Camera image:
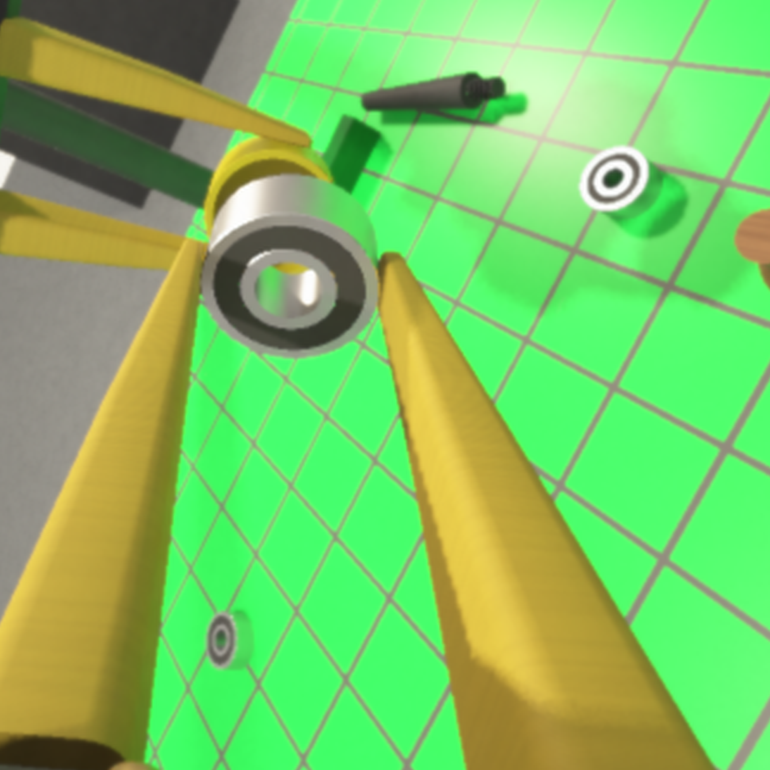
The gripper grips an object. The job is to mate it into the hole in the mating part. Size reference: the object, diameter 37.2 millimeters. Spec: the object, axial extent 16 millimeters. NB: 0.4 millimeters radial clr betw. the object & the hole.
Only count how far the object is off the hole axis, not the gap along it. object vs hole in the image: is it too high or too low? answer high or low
high
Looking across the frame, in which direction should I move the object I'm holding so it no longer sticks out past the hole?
To the left.
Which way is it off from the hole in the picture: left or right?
Right
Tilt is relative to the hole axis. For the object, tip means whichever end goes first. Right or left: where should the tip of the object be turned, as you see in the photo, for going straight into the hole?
left
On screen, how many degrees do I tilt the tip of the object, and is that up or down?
15°, down
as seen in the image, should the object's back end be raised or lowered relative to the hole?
it should be raised.
